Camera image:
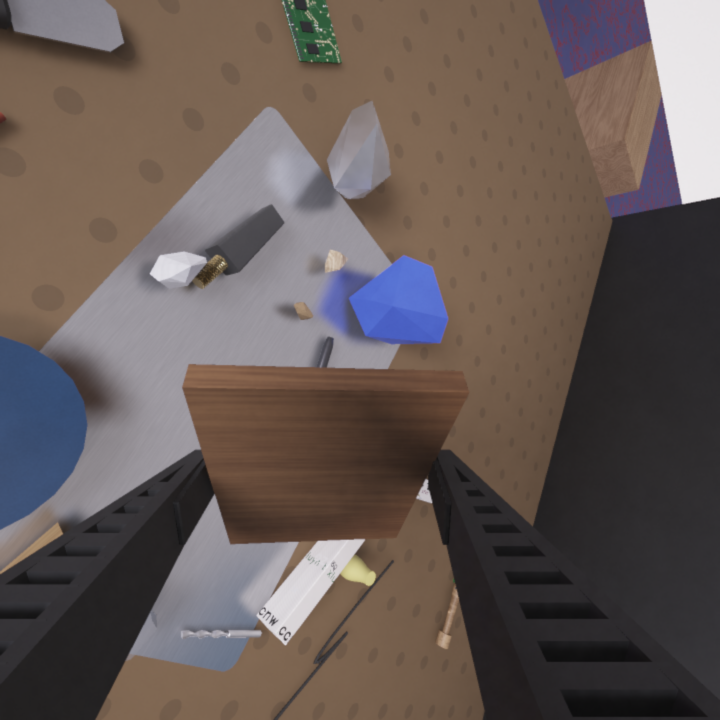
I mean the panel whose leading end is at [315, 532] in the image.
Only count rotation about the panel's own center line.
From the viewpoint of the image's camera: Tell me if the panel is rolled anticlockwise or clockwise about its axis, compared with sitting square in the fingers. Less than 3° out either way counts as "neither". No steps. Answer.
Anticlockwise
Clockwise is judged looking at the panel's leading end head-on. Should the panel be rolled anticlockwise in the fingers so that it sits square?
Yes
